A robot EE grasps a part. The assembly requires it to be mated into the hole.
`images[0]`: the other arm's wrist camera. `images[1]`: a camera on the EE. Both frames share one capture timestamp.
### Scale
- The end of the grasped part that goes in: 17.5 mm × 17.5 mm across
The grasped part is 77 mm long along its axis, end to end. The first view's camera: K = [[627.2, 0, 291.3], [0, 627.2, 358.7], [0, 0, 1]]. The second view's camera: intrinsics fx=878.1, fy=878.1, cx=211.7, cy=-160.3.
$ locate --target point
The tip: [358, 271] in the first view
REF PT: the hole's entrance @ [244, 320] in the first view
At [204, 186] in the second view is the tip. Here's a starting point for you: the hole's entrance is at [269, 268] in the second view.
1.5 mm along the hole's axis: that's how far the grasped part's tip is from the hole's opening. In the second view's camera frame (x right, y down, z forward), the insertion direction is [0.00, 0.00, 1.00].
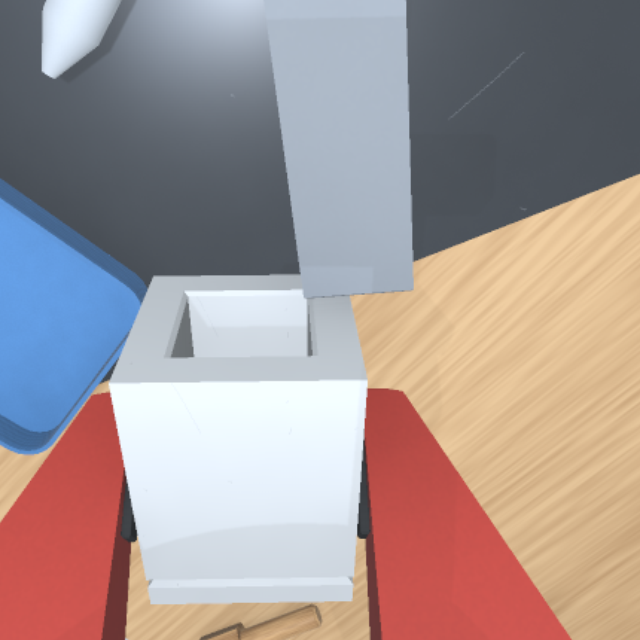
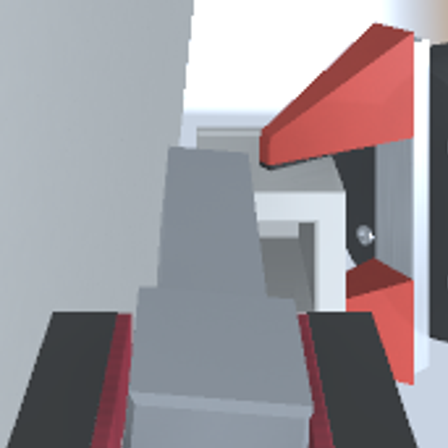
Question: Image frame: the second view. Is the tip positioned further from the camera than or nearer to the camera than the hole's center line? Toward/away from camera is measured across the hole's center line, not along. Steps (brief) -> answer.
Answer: The second view: tip at [204, 186], hole at [269, 268]
The first view: tip at [358, 271], hole at [244, 320]
Let g be the gap along the axis, d the offset away from the second view's camera, and s the offset to the right in the second view
s ≈ -13.2 mm
In the second view it looks -17.7 mm out along the axis: 0.44 g + 0.9 d + 0.06 s = -17.7
In the first view it looks 7.4 mm out along the axis: 0.88 g - 0.47 s = 7.4
Solving: g = 1.4 mm, d = -19.5 mm
Answer: Nearer

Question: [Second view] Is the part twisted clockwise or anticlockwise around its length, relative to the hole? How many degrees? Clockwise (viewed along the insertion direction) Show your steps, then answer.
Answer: Across its tip, its midline runs from [164, 182] to [243, 189]
Matched to the hole, that would run from [164, 186] to [244, 185]
So it's rolled about 6° clockwise
Answer: 6 degrees clockwise

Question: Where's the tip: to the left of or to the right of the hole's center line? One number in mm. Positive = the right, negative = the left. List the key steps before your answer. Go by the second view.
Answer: Tip at [204, 186], hole at [269, 268]
Gap along the axis ≈ 1.5 mm
Pushed straight in, it lands at [204, 183]
Its miss has a component of 59.6 px to the left
Scale that way ≈ 4.52 px/mm
Offset = 59.6 / 4.52 = 13.2 mm
Answer: -13.2

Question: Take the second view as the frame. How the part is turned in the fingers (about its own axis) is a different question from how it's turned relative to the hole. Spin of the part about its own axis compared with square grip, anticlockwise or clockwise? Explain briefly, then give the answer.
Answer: Across its tip, its midline runs from [164, 182] to [243, 189]
Square in the fingers, that would run from [164, 186] to [244, 185]
So it's rolled about 6° clockwise
Answer: Clockwise

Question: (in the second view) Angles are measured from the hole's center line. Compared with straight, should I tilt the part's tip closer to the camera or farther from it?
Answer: Farther from the camera.
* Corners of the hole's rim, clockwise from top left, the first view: [187, 292], [307, 291], [312, 353], [169, 355]
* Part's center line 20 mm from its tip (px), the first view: [348, 154]
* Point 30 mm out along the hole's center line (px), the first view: [234, 112]
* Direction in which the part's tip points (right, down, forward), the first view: [0.13, 0.83, 0.54]
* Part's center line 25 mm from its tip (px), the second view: [206, 253]
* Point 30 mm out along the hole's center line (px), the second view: [280, 346]
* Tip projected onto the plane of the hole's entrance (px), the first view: [357, 279]
